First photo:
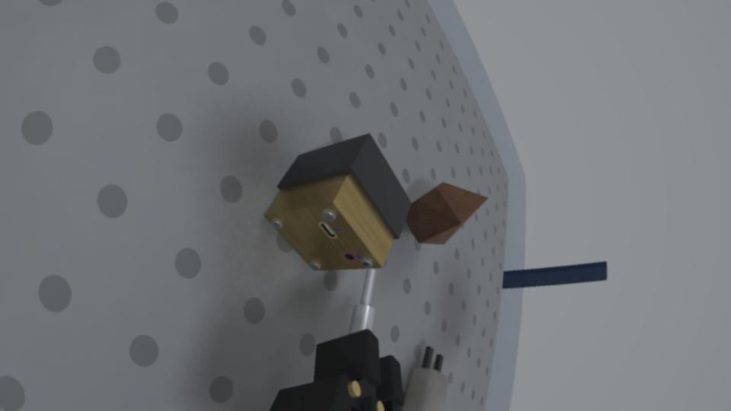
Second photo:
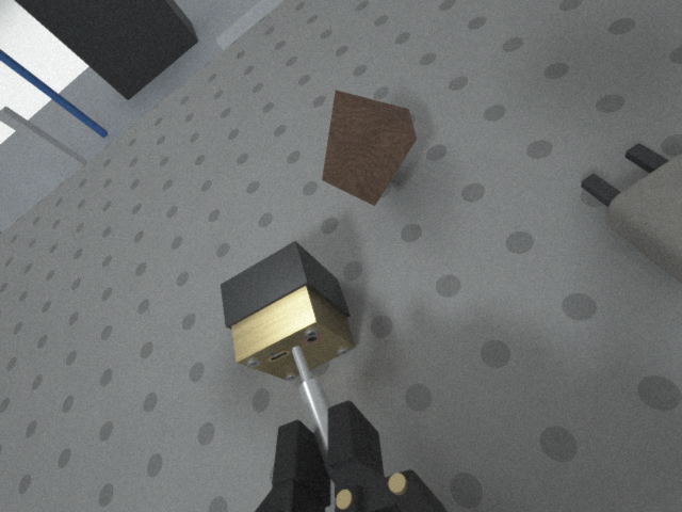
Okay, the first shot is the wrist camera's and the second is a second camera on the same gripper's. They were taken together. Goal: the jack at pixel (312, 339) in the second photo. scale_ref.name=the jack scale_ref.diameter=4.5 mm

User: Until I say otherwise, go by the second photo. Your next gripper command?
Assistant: Swing the gripped banana plug's tail end 6 degrees left and 8 degrees away from the camera, pivoting on its tip. Shift the gripped banana plug 7.8 mm right and 14.3 mm away from the camera. Then guide it straight in.
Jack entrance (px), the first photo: (349, 256)
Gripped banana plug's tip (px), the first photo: (371, 269)
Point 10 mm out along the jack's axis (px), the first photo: (342, 274)
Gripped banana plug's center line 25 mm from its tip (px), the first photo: (361, 324)
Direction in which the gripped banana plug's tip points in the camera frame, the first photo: [0.17, -0.79, 0.59]
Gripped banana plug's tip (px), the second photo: (295, 348)
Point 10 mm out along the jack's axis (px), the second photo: (317, 359)
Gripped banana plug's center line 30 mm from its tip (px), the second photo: (320, 413)
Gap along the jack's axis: 8.8 mm
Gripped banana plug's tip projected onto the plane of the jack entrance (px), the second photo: (291, 329)
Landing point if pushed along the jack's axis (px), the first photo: (377, 253)
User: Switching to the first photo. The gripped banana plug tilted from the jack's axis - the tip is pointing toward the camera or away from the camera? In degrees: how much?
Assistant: Toward, 3 degrees
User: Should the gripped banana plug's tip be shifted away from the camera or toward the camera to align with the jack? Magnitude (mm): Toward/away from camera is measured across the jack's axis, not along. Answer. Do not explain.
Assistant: Away, 11.9 mm
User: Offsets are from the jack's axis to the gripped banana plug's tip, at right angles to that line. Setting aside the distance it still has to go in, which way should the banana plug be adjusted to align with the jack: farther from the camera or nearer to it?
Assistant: Farther
